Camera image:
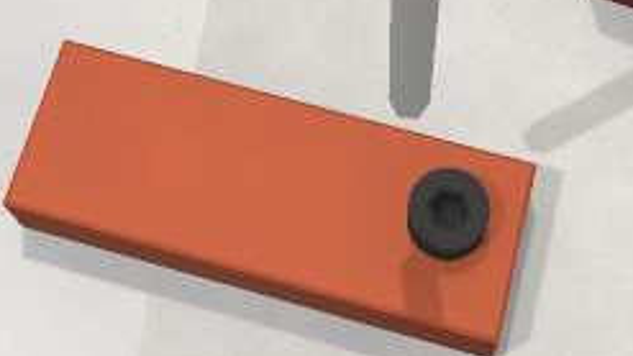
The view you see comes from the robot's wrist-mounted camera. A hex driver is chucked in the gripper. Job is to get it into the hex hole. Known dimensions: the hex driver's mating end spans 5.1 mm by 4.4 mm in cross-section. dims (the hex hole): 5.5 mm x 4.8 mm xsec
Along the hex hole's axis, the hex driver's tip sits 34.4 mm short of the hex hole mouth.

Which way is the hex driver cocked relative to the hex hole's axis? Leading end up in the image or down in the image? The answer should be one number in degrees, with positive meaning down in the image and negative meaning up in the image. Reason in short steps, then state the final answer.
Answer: Leading end at (409, 101)
30 mm back along its center line: (414, 18)
If it were straight, that would be at (414, 18)
The difference has a component of 0.0 px down in the image
At about 8.82 px/mm, that's 0.0 / 8.82 = 0.0 mm
Its upper end leans asin(0.0 / 30) = 0° that way
Answer: 0
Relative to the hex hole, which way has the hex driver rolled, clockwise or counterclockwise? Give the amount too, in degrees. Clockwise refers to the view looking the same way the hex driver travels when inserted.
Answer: 8° counterclockwise
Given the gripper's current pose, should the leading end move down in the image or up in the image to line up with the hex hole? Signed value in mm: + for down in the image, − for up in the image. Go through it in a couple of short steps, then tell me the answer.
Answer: Leading end at (409, 101), hex hole at (448, 208)
Gap along the axis ≈ 34.4 mm
Pushed straight in, it lands at (405, 172)
Its miss has a component of 35.6 px up in the image
Scale that way ≈ 7.0 px/mm
Offset = 35.6 / 7.0 = 5.1 mm
Answer: 5.1
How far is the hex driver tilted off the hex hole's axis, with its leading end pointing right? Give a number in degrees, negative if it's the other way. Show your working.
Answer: Leading end at (409, 101)
30 mm back along its center line: (414, 18)
If it were straight, that would be at (414, 18)
The difference has a component of 0.0 px right
At about 9.29 px/mm, that's 0.0 / 9.29 = 0.0 mm
Its upper end leans asin(0.0 / 30) = 0° that way
Answer: 0
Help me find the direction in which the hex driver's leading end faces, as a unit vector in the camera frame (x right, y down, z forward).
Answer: [0.02, 0.48, 0.88]
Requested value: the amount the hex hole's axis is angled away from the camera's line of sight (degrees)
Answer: 14
